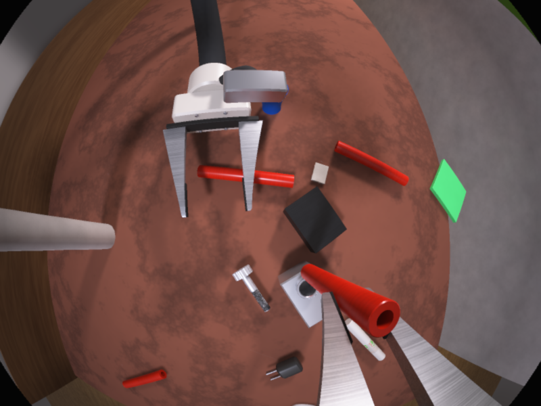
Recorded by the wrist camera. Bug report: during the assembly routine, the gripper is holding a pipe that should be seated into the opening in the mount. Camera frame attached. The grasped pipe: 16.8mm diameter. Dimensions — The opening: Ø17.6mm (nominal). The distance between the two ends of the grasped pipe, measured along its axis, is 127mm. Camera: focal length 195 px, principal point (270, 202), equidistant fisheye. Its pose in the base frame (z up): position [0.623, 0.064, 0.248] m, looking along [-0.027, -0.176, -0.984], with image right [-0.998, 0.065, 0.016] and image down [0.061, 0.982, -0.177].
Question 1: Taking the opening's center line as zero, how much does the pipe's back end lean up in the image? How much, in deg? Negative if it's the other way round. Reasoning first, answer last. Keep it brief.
Tip at (308, 272)
50 mm back along its center line: (325, 282)
If it were straight, that would be at (322, 283)
The difference has a component of 0.1 px up in the image
At about 1.27 px/mm, that's 0.1 / 1.27 = 0.1 mm
Its back end leans asin(0.1 / 50) = 0° that way
So: 0
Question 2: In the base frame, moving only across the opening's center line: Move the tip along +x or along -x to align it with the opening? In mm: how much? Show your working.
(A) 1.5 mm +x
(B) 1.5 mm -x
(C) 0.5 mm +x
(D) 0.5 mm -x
Move right ≈ -0.5 mm, along [-1.00, 0.06, 0.00]
Move down in the image ≈ 17.2 mm, along [0.06, 1.00, 0.00]
x: -0.5 × -1.0 + 17.2 × 0.06 = 1.5 mm
So: A
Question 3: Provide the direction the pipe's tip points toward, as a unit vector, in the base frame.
[0.04, 0.00, -1.00]
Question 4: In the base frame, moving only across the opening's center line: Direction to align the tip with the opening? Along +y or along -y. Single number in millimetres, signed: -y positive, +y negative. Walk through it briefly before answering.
Move right ≈ -0.5 mm, along [-1.00, 0.06, 0.00]
Move down in the image ≈ 17.2 mm, along [0.06, 1.00, 0.00]
y: -0.5 × 0.06 + 17.2 × 1.0 = 17.2 mm
So: -17.2
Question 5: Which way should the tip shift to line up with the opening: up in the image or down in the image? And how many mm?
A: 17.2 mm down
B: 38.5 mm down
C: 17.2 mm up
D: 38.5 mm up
A
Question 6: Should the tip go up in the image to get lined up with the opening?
no
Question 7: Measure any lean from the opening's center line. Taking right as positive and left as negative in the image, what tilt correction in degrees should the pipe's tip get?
2°
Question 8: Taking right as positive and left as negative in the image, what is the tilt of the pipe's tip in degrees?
-2°
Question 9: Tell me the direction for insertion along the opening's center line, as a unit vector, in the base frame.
[0.00, 0.00, -1.00]
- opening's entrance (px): (308, 288)
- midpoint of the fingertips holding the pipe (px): (345, 292)
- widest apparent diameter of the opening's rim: 17 px
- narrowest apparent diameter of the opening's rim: 16 px
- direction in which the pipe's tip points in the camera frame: [-0.06, 0.18, 0.98]
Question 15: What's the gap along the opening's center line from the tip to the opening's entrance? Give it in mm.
Hard to tell from this far: about 0 to 4 mm. A closer look would settle it.
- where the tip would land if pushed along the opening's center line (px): (308, 272)
